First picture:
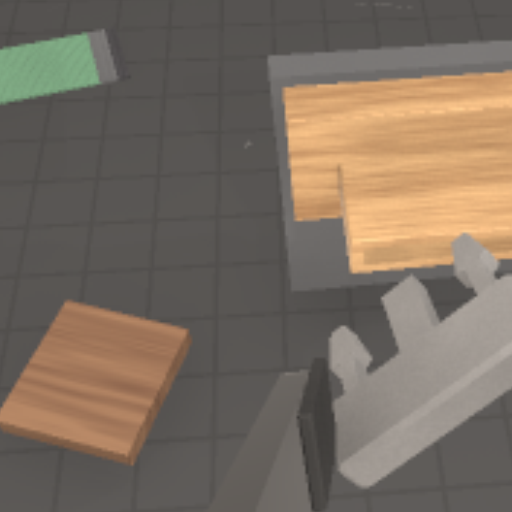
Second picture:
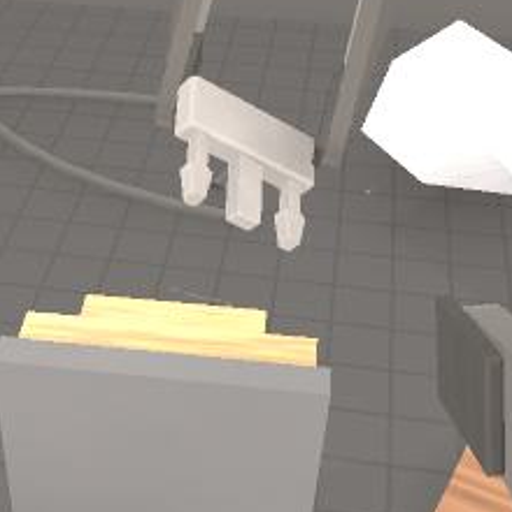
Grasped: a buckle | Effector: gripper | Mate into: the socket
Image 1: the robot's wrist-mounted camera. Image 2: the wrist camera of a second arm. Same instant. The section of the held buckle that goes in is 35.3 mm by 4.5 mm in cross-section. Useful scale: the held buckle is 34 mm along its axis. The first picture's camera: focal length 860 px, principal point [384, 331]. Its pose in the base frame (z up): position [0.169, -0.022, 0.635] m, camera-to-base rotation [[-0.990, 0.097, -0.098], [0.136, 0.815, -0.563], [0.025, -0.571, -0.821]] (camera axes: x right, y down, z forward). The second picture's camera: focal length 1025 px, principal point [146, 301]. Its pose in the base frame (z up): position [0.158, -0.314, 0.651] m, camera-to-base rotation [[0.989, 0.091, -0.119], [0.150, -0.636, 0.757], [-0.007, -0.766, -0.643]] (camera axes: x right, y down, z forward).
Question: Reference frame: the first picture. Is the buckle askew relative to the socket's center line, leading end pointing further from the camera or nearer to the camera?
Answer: further
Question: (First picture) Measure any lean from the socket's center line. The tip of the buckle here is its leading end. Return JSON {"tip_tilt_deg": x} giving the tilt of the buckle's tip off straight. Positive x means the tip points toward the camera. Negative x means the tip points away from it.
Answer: {"tip_tilt_deg": -18}
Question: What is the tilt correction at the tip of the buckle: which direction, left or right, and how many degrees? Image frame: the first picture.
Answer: Right, 7°
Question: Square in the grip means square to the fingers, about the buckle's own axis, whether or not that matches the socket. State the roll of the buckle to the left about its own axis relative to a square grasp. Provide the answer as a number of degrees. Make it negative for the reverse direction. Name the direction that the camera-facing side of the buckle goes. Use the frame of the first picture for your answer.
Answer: 31
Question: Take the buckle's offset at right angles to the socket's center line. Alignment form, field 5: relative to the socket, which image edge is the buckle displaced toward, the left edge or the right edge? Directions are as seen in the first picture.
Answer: Left edge
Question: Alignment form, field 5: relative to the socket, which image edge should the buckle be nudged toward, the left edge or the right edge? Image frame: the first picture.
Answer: Right edge
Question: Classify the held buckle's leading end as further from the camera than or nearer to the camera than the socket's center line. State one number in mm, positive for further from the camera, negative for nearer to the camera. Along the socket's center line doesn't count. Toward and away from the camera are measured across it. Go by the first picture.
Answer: -16
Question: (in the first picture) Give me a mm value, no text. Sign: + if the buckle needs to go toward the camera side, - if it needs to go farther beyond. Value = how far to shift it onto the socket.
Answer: -16
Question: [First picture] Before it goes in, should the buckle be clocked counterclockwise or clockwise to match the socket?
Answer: clockwise
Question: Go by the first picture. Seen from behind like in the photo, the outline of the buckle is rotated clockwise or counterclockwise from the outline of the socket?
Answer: counterclockwise
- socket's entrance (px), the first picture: [447, 249]
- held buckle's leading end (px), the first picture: [403, 292]
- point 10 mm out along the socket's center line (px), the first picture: [456, 286]
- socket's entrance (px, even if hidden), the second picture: [175, 318]
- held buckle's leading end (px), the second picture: [242, 222]
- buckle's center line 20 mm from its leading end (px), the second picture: [246, 156]
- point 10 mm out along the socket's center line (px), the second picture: [180, 291]
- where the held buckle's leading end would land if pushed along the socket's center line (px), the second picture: [235, 276]
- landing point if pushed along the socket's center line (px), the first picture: [387, 209]
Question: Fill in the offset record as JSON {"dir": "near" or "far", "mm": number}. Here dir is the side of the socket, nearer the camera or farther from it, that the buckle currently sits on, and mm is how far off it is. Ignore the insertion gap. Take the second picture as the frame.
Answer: {"dir": "near", "mm": 15}
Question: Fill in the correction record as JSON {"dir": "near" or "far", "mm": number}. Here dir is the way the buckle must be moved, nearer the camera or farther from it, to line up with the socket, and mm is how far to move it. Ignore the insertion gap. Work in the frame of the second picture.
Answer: {"dir": "far", "mm": 15}
